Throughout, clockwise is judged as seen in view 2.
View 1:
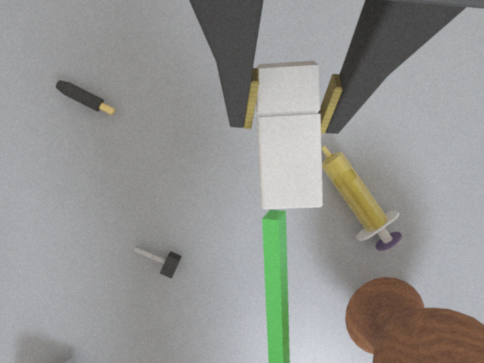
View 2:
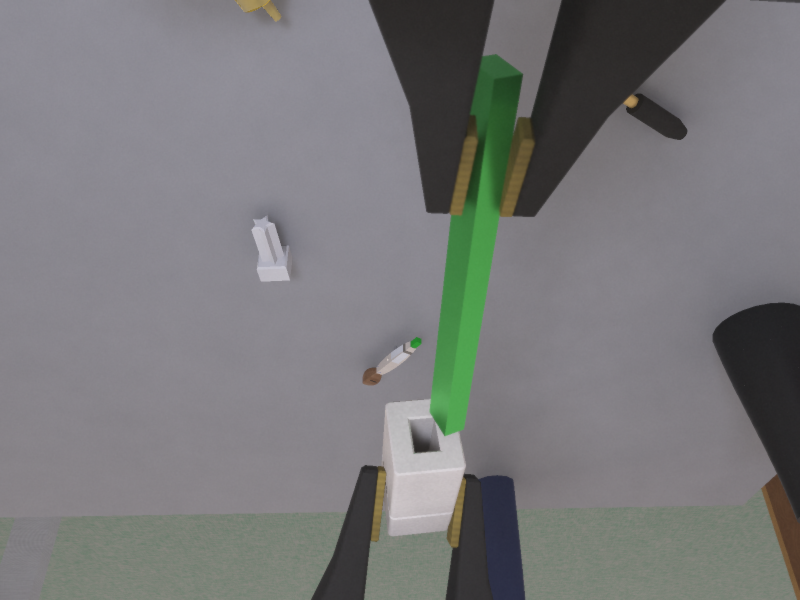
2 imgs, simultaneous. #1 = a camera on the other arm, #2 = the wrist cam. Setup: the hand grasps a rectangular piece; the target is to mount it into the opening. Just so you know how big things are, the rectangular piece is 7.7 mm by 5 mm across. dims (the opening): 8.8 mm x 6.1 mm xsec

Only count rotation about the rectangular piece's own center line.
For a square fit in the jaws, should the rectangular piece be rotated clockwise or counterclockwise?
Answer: Clockwise
